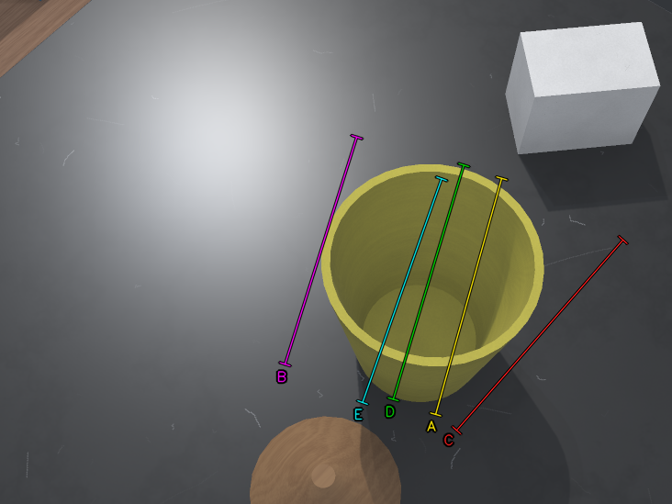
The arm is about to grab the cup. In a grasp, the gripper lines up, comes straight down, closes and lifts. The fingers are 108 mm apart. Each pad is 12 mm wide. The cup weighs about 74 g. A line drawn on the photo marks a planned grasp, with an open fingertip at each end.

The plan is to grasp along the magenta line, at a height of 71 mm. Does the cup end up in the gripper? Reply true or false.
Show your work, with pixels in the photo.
Open fingertips: (285, 364) and (356, 137)
Way in: clear.
The fingers overlap it by 19 mm from their tips.
They only catch its edge, so the first finger pushes it aside.
Answer: false
